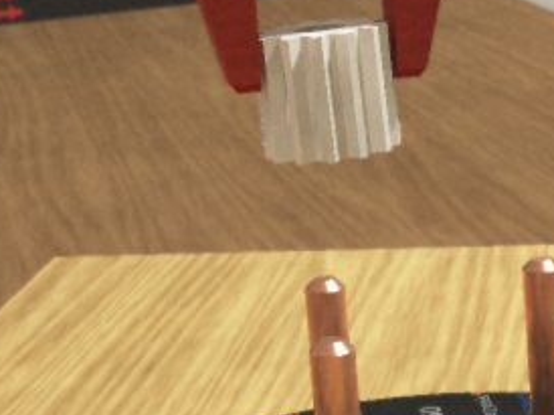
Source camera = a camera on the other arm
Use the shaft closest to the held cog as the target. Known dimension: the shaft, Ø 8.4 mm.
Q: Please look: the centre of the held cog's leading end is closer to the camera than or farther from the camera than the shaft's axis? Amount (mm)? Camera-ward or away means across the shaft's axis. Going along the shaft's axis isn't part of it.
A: 14.4 mm closer
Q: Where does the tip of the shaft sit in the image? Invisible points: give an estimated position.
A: (331, 339)
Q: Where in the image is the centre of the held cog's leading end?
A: (333, 149)
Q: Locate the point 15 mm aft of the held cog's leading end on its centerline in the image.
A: (323, 62)
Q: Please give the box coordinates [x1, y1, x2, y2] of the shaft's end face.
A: [318, 336, 344, 343]
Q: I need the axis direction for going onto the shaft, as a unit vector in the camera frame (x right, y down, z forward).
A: [0.07, 0.98, 0.18]
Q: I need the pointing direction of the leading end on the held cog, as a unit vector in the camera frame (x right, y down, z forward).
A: [0.10, 0.98, 0.19]
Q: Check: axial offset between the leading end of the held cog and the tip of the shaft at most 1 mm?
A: no
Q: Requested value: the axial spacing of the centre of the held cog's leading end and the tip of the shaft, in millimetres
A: 37.4
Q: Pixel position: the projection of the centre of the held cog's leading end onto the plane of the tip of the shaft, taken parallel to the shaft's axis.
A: (351, 361)
